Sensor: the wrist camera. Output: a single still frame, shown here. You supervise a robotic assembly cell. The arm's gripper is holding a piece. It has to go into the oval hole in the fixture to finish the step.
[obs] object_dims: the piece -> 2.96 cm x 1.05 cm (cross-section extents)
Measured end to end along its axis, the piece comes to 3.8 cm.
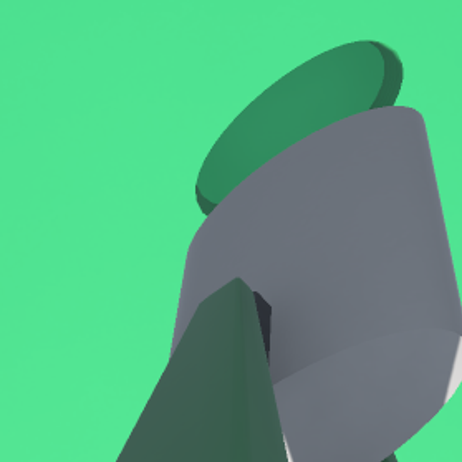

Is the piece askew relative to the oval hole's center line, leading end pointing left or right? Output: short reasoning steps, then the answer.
Leading end at (302, 196)
30 mm back along its center line: (300, 379)
If it were straight, that would be at (334, 250)
The difference has a component of 30.8 px left
At about 12.8 px/mm, that's 30.8 / 12.8 = 2.4 mm
Its rear end leans asin(2.4 / 30) = 5° that way, so its leading end points right
Answer: Right
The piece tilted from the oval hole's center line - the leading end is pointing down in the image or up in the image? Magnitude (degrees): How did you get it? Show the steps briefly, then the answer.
Leading end at (302, 196)
30 mm back along its center line: (300, 379)
If it were straight, that would be at (334, 250)
The difference has a component of 134.6 px down in the image
At about 12.66 px/mm, that's 134.6 / 12.66 = 10.6 mm
Its rear end leans asin(10.6 / 30) = 21° that way, so its leading end points up in the image
Answer: 21 degrees up
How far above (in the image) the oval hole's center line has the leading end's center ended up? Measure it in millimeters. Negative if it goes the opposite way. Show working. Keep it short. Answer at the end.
Leading end at (302, 196), oval hole at (299, 132)
Gap along the axis ≈ 42.1 mm
Pushed straight in, it lands at (276, 153)
Its miss has a component of 21.4 px down in the image
Scale that way ≈ 7.42 px/mm
Offset = 21.4 / 7.42 = 2.9 mm
Answer: -2.9
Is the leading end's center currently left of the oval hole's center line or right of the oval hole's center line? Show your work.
Leading end at (302, 196), oval hole at (299, 132)
Gap along the axis ≈ 42.1 mm
Pushed straight in, it lands at (276, 153)
Its miss has a component of 23.1 px left
Scale that way ≈ 7.44 px/mm
Offset = 23.1 / 7.44 = 3.1 mm
Answer: Left
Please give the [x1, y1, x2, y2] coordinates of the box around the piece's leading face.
[186, 107, 424, 279]
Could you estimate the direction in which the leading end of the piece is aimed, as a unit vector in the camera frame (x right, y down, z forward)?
[0.03, -0.42, 0.91]
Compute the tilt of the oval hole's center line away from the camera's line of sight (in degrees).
7
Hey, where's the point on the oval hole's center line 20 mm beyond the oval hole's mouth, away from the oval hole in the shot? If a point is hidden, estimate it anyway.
(313, 146)
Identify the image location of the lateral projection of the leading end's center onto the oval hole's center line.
(333, 167)
